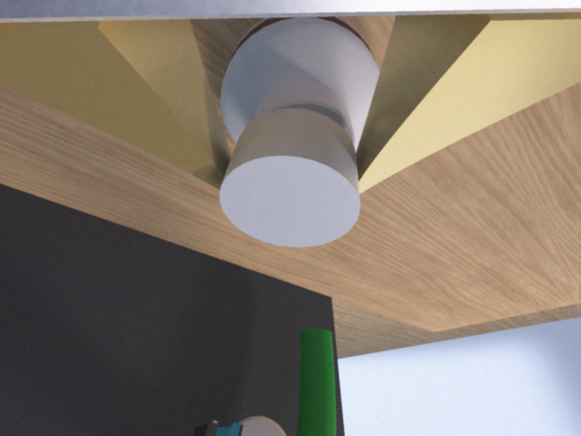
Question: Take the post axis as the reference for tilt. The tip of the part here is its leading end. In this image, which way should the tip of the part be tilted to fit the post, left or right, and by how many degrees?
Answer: Left, 6 degrees
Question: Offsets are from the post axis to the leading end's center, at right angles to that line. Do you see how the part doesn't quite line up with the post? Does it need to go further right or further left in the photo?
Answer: It needs to go further right.
